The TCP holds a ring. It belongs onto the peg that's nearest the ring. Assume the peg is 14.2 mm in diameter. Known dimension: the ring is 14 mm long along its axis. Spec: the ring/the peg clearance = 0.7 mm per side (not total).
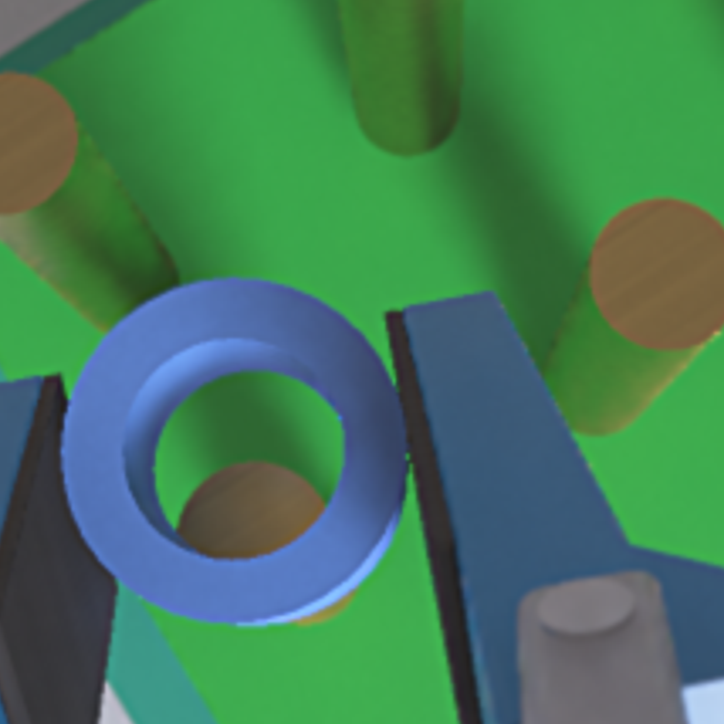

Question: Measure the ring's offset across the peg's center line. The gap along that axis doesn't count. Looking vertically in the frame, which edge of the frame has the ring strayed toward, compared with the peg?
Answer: The top edge

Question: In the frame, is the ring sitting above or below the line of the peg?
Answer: Above

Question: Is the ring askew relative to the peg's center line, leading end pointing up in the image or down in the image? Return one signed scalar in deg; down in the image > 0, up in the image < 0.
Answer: 0.0

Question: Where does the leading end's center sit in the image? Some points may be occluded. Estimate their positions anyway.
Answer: (253, 468)

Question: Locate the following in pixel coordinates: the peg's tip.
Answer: (253, 540)

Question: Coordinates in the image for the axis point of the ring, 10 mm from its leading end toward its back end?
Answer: (239, 455)

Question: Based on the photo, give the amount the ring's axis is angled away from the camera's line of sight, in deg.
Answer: 8.0

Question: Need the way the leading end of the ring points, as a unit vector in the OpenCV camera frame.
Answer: [0.14, 0.13, 0.98]

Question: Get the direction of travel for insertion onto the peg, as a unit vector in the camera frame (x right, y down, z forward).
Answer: [0.14, 0.13, 0.98]

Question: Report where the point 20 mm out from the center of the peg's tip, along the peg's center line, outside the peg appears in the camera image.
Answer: (227, 527)

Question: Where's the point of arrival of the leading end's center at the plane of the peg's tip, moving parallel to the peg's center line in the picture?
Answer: (275, 489)

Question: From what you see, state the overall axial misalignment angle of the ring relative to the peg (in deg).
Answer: 0.0
